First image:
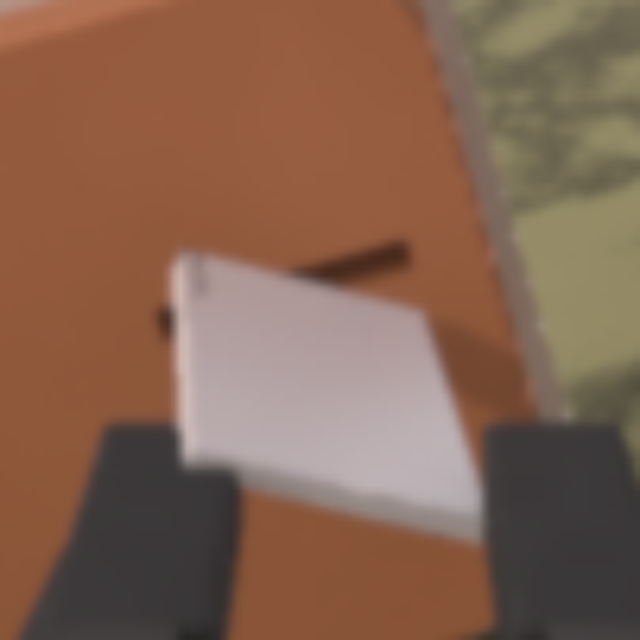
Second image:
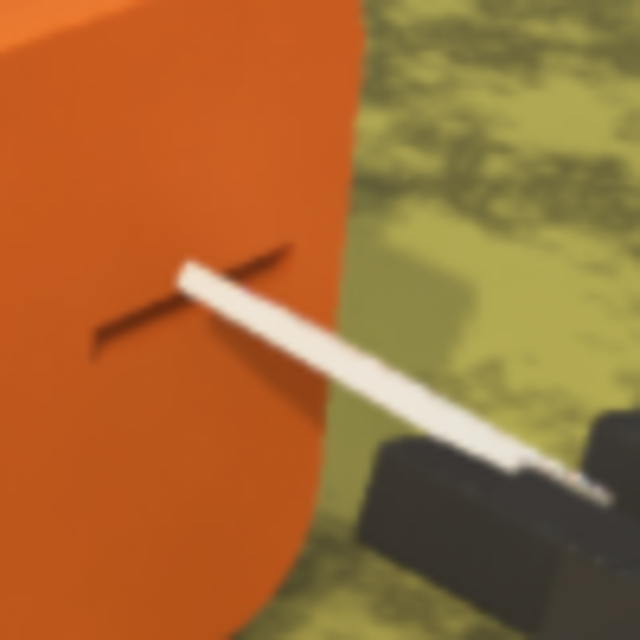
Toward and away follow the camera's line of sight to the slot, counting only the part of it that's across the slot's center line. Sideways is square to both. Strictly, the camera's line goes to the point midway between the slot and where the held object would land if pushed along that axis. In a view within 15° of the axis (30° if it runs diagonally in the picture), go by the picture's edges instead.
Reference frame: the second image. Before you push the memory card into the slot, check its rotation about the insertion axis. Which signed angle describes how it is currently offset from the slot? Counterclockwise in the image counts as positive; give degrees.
-34°

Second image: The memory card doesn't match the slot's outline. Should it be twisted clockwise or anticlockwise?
anticlockwise

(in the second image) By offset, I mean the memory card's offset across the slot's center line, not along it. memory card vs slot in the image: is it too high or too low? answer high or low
high

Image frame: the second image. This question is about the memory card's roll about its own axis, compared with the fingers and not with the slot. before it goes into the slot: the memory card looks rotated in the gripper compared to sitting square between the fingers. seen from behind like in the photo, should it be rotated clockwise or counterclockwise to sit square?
counterclockwise

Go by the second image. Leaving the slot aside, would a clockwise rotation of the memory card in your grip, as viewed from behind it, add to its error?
Yes

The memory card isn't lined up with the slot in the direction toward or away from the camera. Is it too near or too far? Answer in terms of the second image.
Too far

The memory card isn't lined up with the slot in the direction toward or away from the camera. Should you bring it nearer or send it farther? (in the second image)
Nearer

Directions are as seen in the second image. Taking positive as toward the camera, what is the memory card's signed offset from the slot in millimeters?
-0.9 mm

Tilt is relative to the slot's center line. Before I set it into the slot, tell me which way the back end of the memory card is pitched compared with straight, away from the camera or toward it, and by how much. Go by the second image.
Away from the camera by 9°

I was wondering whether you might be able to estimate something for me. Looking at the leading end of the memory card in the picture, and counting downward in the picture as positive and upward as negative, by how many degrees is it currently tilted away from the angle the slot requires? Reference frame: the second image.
-2°

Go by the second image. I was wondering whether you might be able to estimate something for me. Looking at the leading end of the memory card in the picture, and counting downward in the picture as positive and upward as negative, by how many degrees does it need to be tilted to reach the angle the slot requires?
+2°
